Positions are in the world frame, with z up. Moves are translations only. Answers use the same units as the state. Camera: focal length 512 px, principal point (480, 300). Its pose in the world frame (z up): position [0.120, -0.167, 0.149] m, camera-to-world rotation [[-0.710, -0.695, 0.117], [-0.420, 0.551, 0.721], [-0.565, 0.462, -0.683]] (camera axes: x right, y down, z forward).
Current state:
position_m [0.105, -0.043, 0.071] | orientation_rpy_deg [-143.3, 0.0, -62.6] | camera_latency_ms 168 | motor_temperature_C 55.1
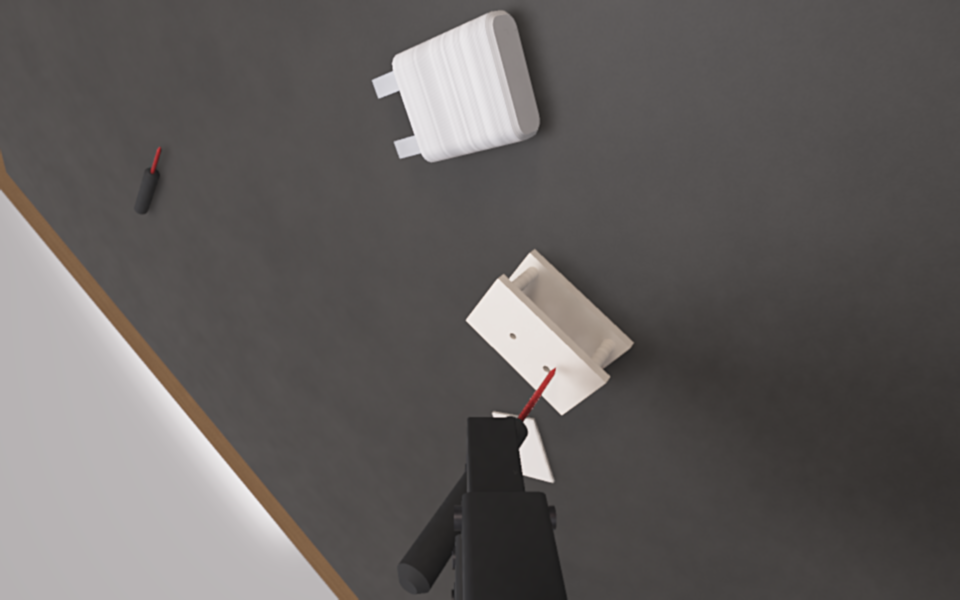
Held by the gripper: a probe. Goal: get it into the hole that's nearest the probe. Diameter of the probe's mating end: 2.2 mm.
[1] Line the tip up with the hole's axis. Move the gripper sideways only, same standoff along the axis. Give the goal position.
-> [0.107, -0.039, 0.071]
